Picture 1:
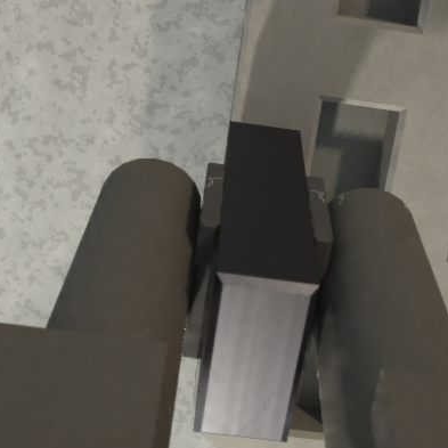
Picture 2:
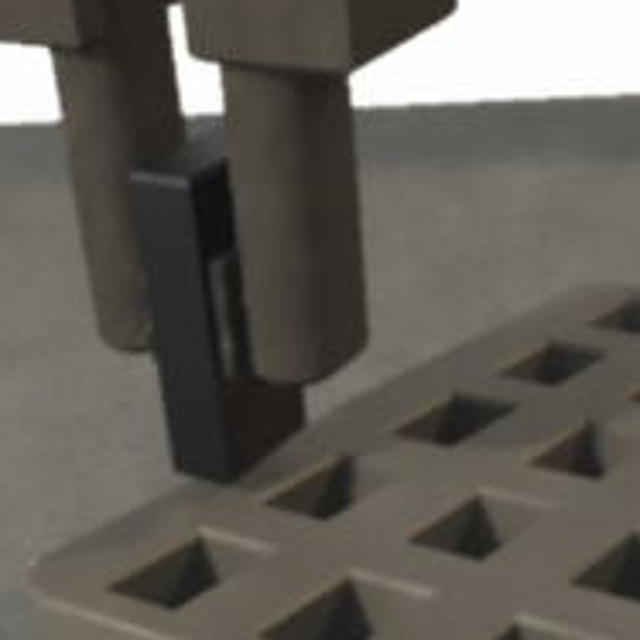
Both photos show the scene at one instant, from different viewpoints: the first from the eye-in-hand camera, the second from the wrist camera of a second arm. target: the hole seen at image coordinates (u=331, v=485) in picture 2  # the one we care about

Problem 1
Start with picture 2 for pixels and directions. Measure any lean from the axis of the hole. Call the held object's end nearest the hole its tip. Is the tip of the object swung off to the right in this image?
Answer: Yes.
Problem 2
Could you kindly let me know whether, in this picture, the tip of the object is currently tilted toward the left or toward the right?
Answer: The tip is tilted toward the right.
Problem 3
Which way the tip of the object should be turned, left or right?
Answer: It should be turned to the left.
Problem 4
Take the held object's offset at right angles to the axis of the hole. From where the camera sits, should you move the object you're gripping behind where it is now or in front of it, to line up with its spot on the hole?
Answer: In front
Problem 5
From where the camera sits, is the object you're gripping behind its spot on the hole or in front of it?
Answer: Behind
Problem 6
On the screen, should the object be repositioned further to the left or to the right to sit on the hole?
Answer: It should be repositioned further to the right.
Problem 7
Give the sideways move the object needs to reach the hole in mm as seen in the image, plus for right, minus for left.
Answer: +13 mm
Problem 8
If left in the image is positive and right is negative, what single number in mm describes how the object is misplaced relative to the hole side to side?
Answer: +13 mm
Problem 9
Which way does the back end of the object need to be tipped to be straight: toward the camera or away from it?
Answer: The back end needs to be tipped away from the camera.
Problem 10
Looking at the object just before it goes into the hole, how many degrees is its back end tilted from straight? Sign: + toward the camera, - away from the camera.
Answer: +7.4°
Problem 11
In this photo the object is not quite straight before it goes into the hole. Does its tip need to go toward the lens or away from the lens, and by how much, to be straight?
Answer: Toward the lens, 7.4°
